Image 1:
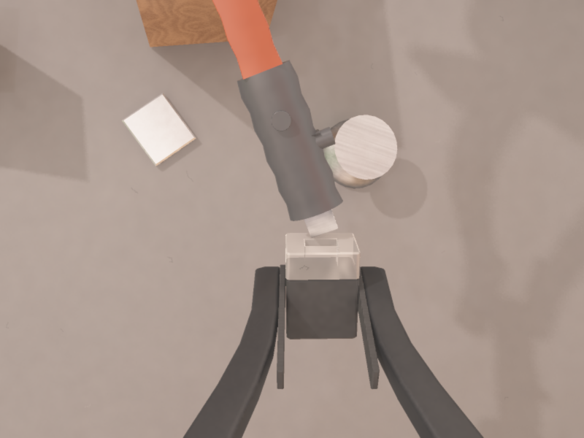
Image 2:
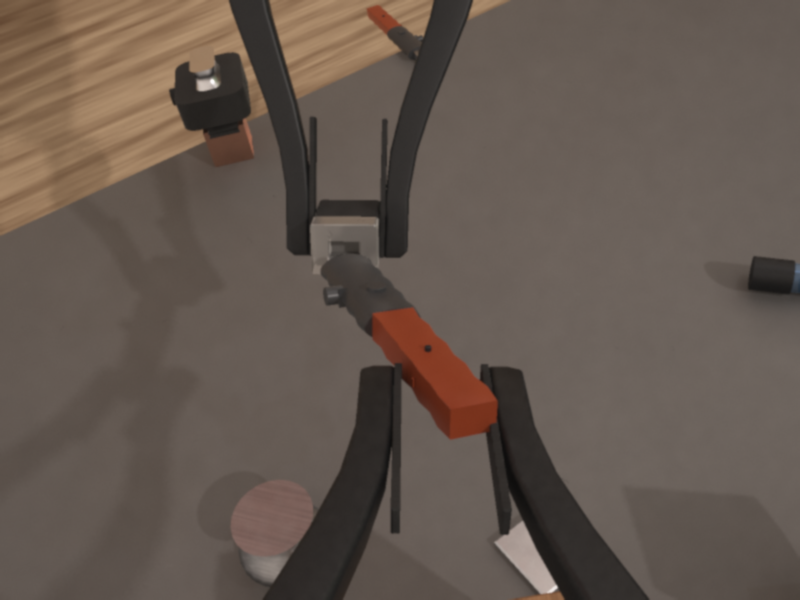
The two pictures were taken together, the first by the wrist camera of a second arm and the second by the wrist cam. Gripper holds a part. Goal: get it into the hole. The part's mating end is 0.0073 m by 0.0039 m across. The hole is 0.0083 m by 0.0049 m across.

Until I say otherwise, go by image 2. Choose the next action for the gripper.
Tilt the part's tail end 20° left and 6° farther from the camera, pivoting on its tip. Move the part 2.4 mm closer to the camera. Then guide it straight in.
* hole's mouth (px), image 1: [321, 242]
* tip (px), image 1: [324, 230]
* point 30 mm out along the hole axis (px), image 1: [322, 123]
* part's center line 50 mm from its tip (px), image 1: [250, 39]
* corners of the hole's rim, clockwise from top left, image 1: [304, 238], [336, 238], [338, 245], [305, 245]
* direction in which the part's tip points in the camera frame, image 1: [0.35, 0.88, 0.32]
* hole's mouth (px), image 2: [344, 250]
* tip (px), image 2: [340, 261]
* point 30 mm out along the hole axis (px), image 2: [334, 294]
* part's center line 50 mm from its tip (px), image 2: [405, 338]
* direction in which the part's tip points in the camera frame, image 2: [-0.34, -0.37, 0.86]
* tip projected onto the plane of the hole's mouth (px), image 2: [341, 258]
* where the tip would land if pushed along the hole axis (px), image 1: [324, 239]
